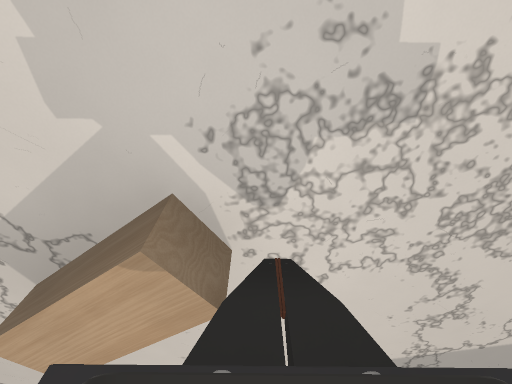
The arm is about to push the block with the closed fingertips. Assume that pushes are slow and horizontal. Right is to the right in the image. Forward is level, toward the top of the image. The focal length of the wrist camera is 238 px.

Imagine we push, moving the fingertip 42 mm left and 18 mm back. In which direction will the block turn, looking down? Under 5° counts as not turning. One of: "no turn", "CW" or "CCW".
no turn

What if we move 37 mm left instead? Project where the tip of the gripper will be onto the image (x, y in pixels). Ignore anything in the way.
(191, 260)

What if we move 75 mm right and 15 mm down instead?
(429, 238)

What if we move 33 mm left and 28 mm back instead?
(208, 299)
